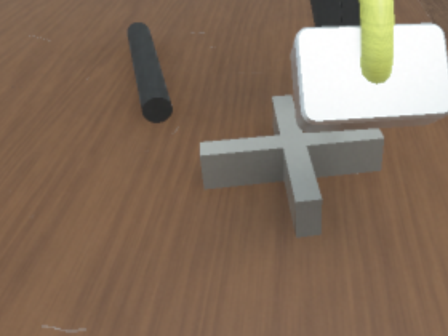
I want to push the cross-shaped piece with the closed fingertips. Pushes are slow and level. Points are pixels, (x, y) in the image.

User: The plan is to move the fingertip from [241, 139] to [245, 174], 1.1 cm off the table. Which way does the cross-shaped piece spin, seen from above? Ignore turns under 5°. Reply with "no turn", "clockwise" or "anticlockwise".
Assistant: anticlockwise
